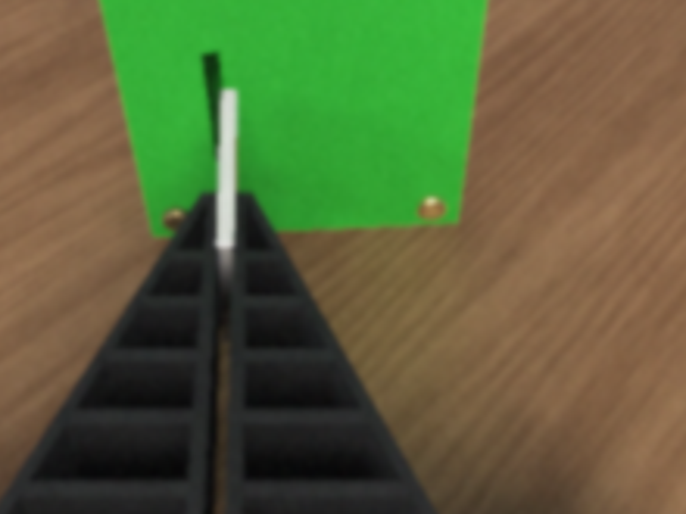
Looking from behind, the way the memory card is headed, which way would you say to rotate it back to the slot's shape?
Counterclockwise.
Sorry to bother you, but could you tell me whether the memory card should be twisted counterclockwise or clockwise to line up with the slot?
Counterclockwise
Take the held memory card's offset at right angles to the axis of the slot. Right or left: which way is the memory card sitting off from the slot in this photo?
right
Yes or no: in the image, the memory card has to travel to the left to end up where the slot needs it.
Yes
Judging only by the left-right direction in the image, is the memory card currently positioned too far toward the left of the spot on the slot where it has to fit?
No
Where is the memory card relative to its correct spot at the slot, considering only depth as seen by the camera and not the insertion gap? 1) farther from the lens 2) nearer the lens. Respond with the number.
1
